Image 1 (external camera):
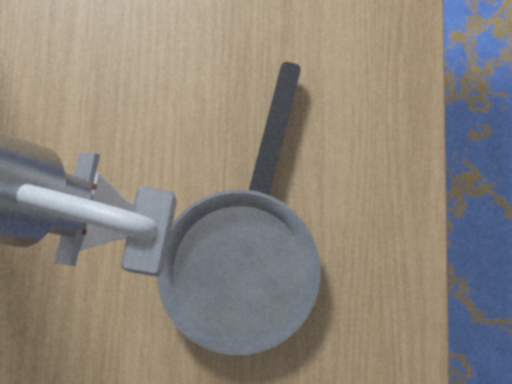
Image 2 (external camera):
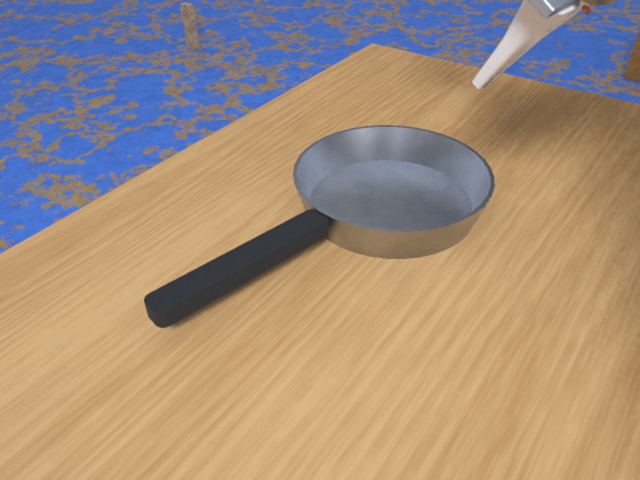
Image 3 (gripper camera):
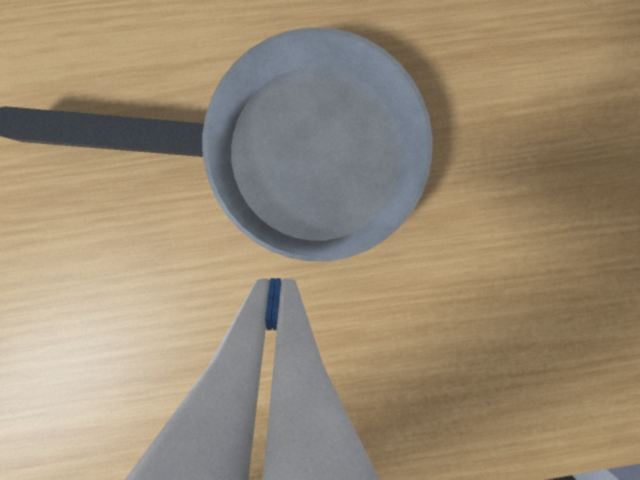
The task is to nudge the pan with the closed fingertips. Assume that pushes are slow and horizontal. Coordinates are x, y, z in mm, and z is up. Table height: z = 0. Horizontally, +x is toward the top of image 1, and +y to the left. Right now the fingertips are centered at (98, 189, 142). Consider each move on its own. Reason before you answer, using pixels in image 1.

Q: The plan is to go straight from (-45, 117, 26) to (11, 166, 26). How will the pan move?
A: Center of mass: (241, 260)
Path: (236, 379) to (189, 322)
Looking along the push, its line passes 82 mm left of the center of mass.
Pushing on the left turns it clockwise.
Answer: It slides, and turns clockwise by about 25° (seen from above).

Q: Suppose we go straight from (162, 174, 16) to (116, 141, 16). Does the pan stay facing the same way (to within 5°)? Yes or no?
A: Center of mass: (241, 260)
Path: (185, 178) to (215, 221)
Looking along the push, its line passes 1 mm left of the center of mass.
That leaves almost no lever to turn it.
Answer: Yes
